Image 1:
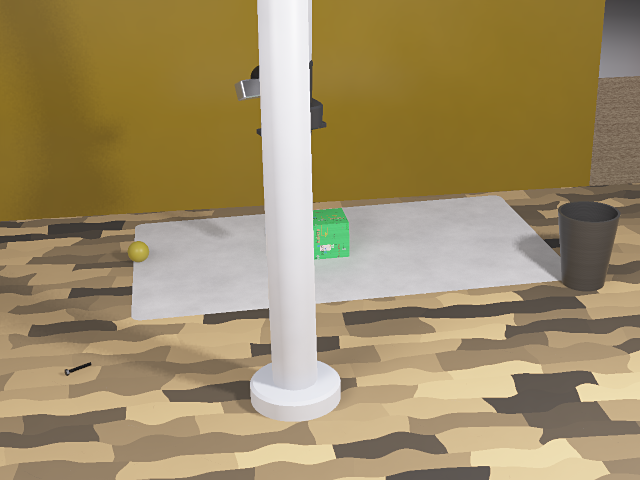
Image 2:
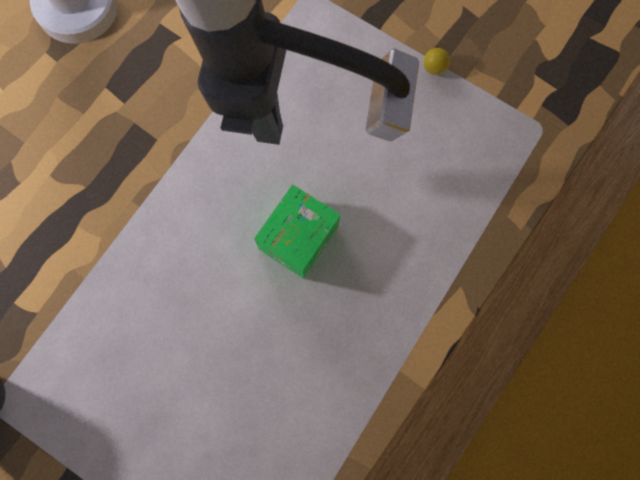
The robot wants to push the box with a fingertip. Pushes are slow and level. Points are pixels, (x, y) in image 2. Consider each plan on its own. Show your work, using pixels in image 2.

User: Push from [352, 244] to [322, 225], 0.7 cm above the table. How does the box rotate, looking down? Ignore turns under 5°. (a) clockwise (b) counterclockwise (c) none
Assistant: Center of mass: [298, 232]
Looking along the push, its line passes 2.4 cm right of the center of mass.
Pushing on the right turns it counterclockwise.
Answer: b

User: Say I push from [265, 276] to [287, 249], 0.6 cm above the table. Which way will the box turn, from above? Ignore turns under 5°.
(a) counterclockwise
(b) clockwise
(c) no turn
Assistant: Center of mass: [298, 232]
Looking along the push, its line passes 0.1 cm left of the center of mass.
That leaves almost no lever to turn it.
Answer: c
